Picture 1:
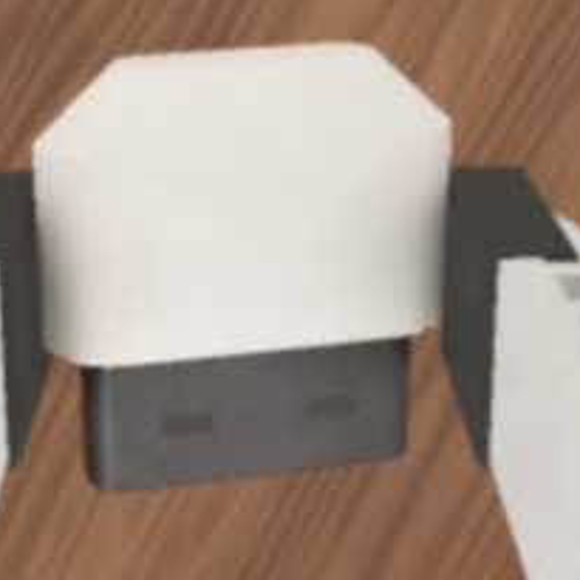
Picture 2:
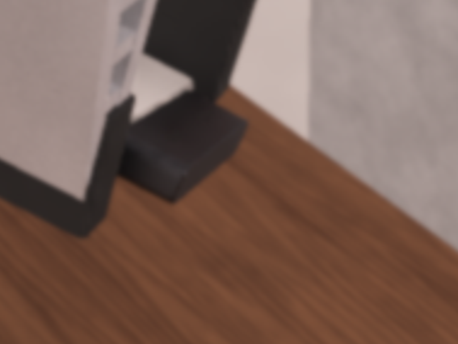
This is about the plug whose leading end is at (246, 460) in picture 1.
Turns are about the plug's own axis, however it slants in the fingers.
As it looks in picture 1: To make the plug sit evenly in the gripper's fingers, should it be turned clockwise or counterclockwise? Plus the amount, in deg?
17° clockwise
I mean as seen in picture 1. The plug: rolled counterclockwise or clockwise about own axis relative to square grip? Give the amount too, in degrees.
17° counterclockwise
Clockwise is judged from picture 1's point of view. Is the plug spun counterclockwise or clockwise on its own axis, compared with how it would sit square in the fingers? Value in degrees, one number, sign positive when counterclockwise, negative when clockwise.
17
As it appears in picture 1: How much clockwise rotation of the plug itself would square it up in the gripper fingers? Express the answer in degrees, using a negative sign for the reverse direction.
17
